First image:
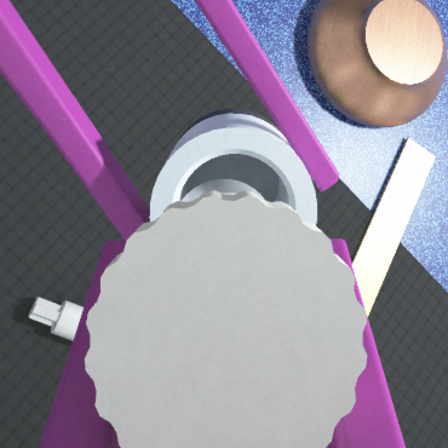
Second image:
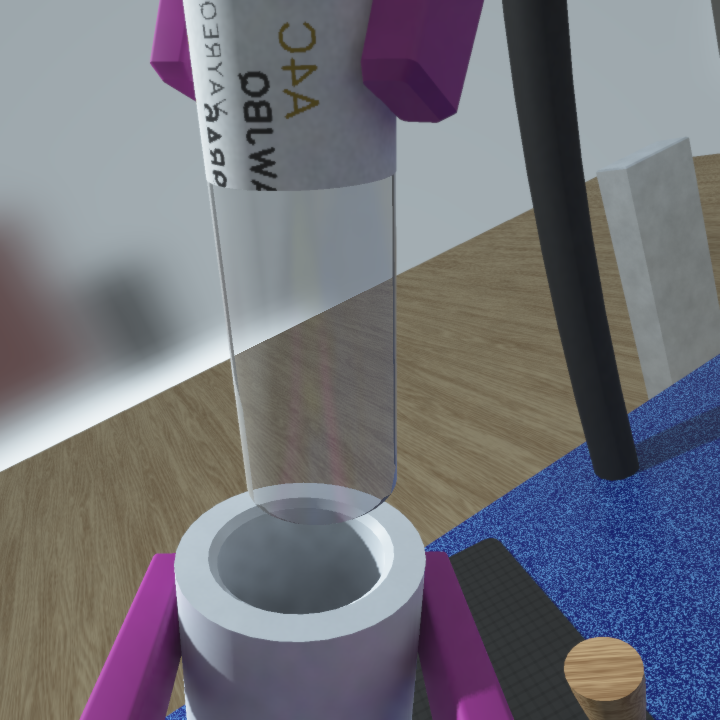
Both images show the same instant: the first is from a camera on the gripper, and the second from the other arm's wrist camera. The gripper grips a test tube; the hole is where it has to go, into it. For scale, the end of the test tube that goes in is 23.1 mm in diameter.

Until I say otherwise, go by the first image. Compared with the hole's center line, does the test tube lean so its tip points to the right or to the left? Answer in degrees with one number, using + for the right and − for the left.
-1
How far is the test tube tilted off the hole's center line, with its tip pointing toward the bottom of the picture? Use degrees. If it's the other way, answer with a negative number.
6
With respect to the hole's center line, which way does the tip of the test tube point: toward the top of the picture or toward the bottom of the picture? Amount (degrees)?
6° down
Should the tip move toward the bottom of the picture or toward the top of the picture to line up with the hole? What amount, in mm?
1.9 mm up
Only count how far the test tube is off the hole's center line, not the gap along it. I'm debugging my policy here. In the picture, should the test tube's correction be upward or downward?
Upward
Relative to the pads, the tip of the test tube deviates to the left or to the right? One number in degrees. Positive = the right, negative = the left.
-1
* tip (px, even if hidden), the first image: (223, 231)
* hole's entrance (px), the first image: (234, 211)
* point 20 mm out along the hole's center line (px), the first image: (234, 230)
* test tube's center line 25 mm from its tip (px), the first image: (223, 247)
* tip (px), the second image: (322, 480)
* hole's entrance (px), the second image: (302, 548)
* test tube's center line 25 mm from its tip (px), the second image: (312, 332)
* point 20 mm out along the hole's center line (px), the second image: (302, 437)
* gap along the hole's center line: 12.4 mm
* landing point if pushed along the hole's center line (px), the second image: (321, 547)
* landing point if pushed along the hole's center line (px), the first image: (223, 219)
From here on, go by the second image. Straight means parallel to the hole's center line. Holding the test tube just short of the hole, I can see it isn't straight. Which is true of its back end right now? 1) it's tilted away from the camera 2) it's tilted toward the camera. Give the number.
2
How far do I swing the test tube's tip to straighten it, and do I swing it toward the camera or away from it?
5°, toward the camera
